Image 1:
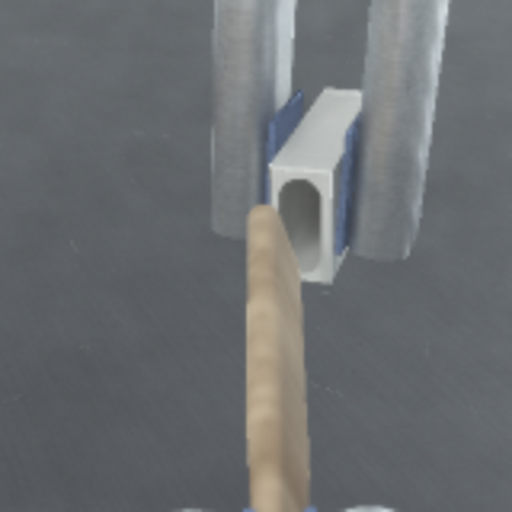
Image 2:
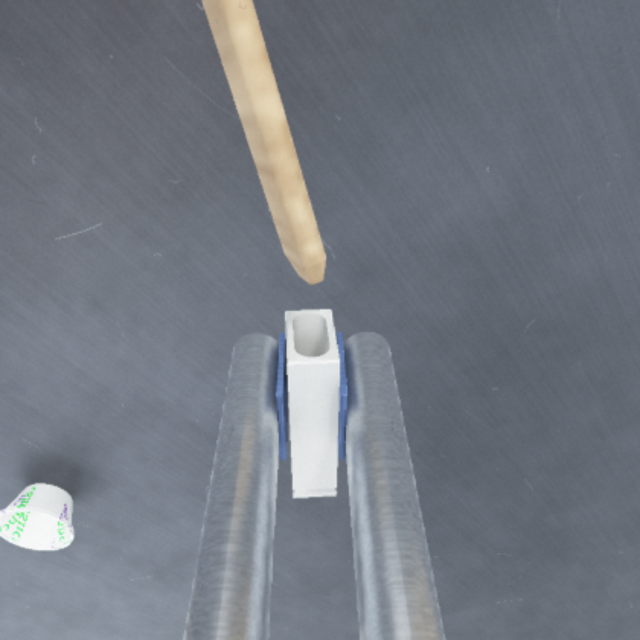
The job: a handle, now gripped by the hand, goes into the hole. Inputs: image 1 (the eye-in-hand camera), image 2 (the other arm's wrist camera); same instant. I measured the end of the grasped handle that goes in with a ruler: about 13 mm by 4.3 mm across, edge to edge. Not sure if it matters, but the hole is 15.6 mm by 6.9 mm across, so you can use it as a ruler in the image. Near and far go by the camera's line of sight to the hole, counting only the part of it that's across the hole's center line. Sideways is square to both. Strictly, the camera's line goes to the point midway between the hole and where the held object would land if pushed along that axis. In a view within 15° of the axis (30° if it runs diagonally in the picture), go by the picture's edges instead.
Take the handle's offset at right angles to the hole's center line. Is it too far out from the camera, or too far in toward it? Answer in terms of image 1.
Too far in toward the camera, 5.8 mm.
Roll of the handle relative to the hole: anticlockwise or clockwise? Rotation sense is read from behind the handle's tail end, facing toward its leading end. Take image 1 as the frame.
anticlockwise
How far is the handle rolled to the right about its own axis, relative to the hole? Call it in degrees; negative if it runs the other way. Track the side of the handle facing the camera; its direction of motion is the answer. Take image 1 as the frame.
-18
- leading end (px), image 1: (274, 229)
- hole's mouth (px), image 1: (300, 227)
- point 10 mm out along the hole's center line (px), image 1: (284, 254)
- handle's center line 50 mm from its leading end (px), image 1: (279, 471)
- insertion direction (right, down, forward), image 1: [0.26, -0.61, 0.75]
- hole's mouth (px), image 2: (310, 333)
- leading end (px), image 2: (310, 276)
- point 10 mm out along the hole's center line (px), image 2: (310, 289)
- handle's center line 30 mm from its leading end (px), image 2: (252, 86)
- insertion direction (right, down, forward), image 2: [0.01, 0.79, 0.61]
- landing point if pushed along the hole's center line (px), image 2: (311, 353)
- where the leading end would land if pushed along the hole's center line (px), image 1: (301, 186)
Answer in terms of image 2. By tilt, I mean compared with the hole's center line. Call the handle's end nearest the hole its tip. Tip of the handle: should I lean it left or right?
Left.
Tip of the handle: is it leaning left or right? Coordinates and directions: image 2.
Right.
